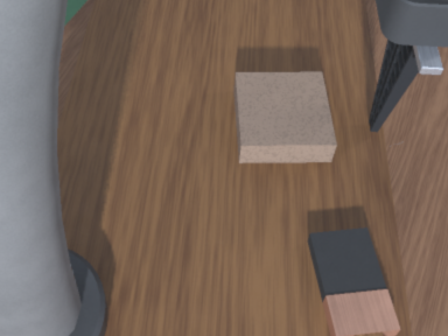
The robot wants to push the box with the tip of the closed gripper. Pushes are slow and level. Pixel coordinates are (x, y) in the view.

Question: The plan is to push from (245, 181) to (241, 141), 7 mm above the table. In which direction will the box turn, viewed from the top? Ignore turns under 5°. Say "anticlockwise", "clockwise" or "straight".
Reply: clockwise
